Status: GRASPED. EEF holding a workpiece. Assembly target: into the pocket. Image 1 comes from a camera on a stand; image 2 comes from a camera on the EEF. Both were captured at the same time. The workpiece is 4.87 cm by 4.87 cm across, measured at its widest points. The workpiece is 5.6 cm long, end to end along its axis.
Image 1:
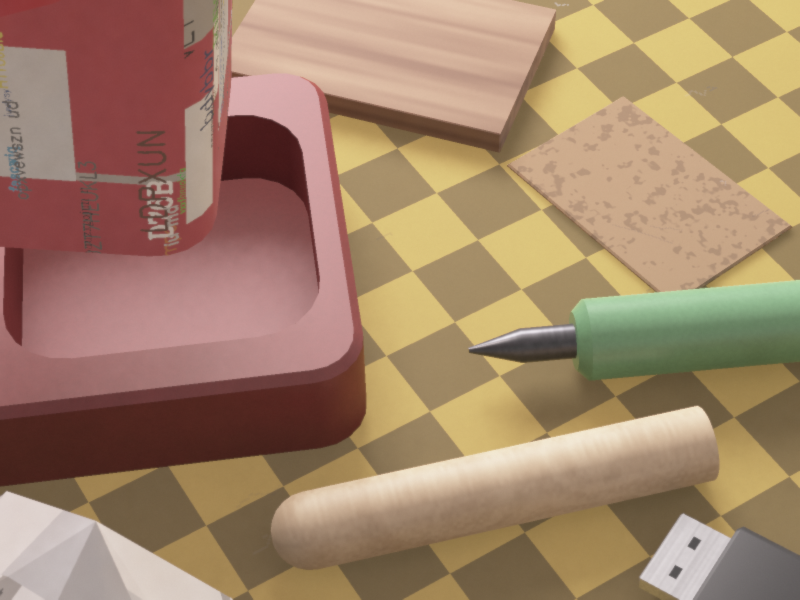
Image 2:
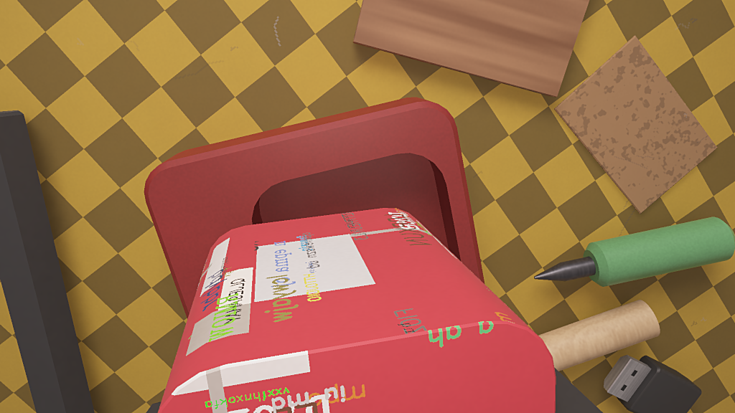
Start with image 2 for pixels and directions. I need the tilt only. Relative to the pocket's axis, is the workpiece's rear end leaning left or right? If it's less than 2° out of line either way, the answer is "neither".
right
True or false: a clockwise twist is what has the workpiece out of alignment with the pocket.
True
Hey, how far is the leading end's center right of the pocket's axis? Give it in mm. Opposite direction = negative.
-11
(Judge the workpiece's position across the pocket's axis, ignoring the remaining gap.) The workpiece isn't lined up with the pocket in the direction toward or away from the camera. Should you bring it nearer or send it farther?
Nearer
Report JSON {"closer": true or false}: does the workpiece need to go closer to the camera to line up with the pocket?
{"closer": true}
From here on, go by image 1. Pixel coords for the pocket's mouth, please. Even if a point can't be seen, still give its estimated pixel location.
(158, 229)
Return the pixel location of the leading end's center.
(71, 138)
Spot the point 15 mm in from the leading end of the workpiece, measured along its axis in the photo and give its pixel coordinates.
(65, 67)
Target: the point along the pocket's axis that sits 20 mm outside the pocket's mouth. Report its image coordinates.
(143, 145)
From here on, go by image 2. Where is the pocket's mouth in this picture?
(362, 259)
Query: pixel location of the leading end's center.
(326, 318)
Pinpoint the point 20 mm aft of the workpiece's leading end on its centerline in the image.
(338, 365)
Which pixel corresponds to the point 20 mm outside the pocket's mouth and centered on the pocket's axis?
(369, 290)
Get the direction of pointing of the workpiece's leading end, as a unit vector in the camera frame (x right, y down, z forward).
[-0.18, -0.24, 0.95]
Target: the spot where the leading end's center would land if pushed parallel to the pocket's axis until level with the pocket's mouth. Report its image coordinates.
(325, 275)
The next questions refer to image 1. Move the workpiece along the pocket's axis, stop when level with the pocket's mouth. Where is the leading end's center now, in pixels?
(95, 244)
